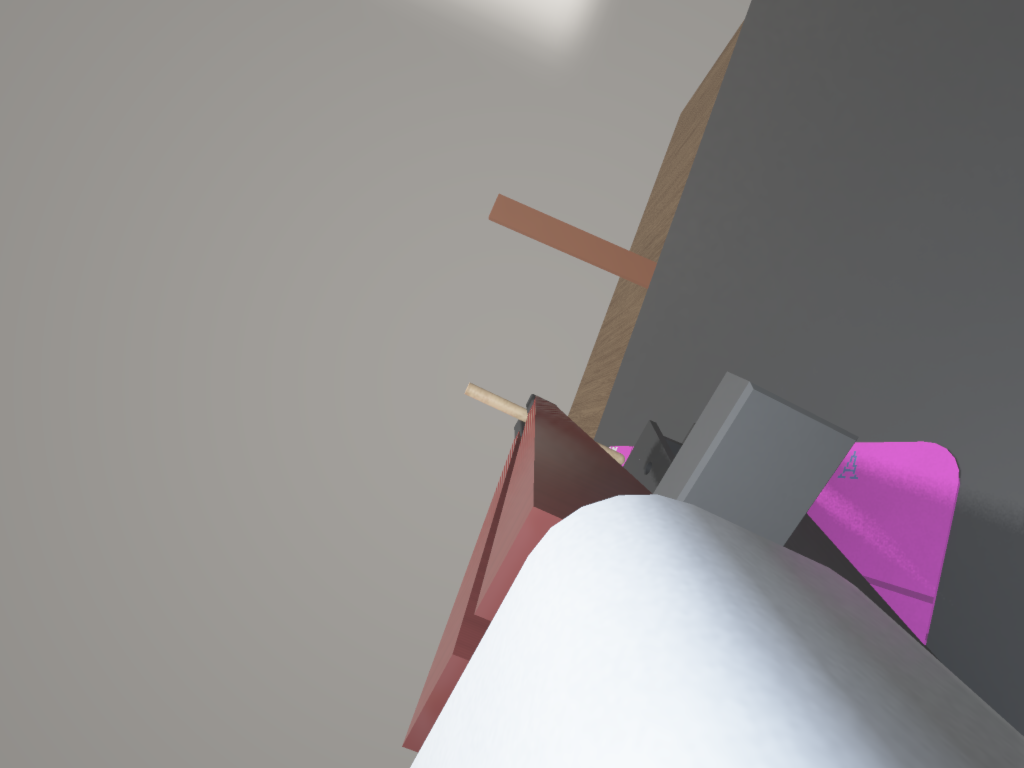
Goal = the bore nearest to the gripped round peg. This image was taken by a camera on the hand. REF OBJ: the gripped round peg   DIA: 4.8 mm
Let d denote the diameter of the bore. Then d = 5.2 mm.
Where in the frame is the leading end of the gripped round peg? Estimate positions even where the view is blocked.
(624, 461)

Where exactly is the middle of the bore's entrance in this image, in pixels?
(647, 467)

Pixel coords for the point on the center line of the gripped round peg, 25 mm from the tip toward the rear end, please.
(566, 434)

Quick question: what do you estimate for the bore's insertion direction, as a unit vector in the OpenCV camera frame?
[0.92, 0.38, 0.06]

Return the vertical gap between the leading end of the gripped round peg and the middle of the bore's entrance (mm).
9 mm

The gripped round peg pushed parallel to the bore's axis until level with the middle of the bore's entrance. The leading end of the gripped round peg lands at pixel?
(644, 469)

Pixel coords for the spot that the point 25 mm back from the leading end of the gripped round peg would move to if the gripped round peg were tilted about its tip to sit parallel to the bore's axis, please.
(564, 437)

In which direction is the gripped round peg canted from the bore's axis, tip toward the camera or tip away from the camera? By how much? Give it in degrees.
Away, 3°

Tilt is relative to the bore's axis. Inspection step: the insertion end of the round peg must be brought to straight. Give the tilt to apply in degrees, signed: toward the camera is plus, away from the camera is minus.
3°

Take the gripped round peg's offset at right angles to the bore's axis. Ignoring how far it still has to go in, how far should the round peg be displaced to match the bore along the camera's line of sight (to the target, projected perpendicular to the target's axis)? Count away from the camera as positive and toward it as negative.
-3 mm

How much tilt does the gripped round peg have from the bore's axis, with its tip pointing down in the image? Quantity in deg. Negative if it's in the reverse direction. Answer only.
3

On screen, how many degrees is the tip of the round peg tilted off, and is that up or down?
3°, down
